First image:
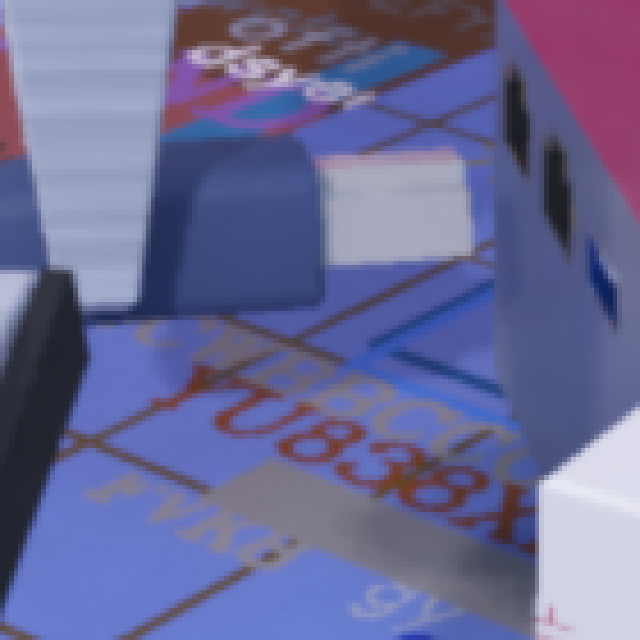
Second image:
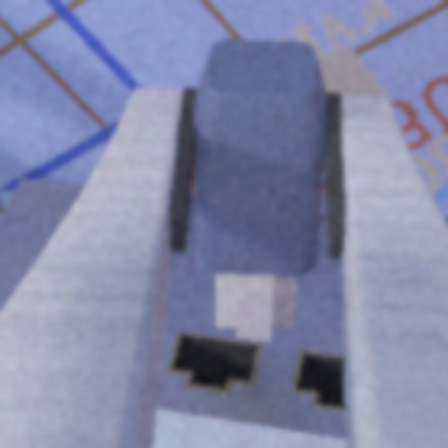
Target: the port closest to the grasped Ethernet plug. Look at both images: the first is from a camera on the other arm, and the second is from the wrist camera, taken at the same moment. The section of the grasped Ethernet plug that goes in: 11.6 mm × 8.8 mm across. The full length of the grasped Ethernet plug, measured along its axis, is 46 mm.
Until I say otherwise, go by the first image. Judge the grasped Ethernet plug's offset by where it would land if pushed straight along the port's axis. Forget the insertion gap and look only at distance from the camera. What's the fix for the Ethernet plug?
Move it toward the camera.
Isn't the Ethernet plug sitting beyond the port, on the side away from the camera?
Yes
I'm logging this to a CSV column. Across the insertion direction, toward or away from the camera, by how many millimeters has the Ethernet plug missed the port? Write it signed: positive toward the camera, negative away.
-6.1
